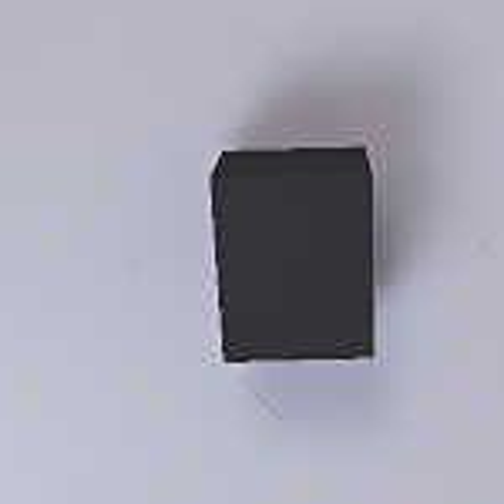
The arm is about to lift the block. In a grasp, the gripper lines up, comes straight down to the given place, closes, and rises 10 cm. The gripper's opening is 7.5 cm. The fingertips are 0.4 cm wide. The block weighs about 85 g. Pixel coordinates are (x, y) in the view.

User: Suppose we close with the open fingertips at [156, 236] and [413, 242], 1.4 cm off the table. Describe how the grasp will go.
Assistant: It's held firmly, and lifts cleanly.
